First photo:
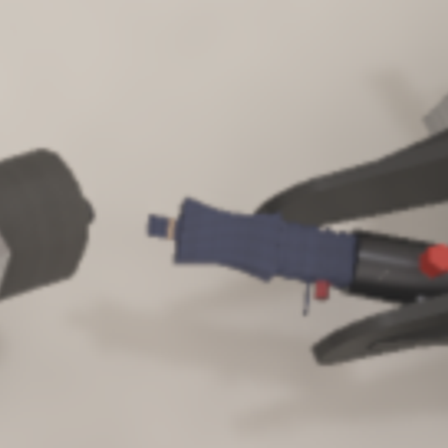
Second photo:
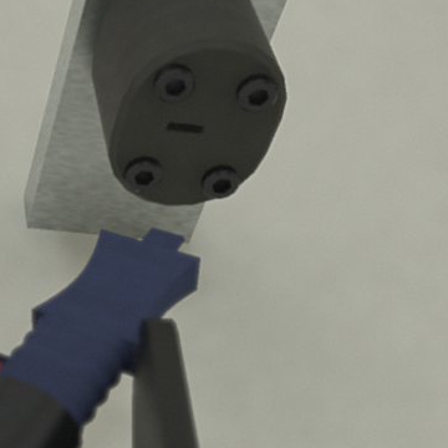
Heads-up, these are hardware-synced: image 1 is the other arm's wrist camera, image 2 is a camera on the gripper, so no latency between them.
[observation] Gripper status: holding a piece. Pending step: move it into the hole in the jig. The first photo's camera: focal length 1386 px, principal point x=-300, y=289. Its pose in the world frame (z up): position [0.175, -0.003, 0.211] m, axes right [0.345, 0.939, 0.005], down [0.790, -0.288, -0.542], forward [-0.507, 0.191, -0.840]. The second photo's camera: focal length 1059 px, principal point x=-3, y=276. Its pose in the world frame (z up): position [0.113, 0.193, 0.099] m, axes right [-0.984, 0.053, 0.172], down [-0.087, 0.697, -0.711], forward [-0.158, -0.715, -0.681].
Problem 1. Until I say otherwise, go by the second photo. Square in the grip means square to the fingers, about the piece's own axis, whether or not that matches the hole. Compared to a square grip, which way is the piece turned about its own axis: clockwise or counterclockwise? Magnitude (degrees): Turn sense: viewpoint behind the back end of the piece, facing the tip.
Counterclockwise, 2°

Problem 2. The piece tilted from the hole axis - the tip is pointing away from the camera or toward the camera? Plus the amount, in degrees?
Away, 18°

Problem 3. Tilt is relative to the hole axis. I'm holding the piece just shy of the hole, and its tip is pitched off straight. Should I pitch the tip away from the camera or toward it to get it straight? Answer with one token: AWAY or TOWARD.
TOWARD

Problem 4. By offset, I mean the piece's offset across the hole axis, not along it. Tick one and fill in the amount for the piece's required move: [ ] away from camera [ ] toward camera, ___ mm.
Toward camera, 1.3 mm

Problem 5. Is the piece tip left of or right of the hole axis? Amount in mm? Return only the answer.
Left, 4.9 mm

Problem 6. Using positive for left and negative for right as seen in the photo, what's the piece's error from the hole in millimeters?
+4.9 mm

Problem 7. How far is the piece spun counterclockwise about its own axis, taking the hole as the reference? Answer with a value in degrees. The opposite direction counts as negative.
13

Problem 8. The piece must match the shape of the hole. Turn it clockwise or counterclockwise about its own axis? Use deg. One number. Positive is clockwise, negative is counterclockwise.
13

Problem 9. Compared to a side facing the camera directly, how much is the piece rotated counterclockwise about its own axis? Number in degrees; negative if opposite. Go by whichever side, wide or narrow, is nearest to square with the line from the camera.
26

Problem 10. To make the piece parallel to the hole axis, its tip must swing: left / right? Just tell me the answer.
Left

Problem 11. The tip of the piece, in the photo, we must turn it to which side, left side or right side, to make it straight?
left
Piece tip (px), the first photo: x=147, y=224
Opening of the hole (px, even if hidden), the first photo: x=61, y=219
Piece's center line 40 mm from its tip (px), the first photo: x=404, y=271
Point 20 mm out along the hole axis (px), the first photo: x=171, y=185
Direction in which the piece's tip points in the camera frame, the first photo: [-0.97, -0.19, 0.13]
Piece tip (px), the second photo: x=167, y=234
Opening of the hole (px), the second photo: x=185, y=129
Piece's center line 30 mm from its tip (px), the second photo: x=32, y=409
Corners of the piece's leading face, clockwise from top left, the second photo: x=151, y=227, x=185, y=236, x=184, y=241, x=150, y=231
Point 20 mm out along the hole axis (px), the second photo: x=221, y=248
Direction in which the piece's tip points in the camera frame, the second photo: [0.50, -0.53, 0.69]
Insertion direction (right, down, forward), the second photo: [-0.05, -0.70, 0.71]
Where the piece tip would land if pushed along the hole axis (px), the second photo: x=146, y=149
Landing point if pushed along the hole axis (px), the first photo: x=67, y=250
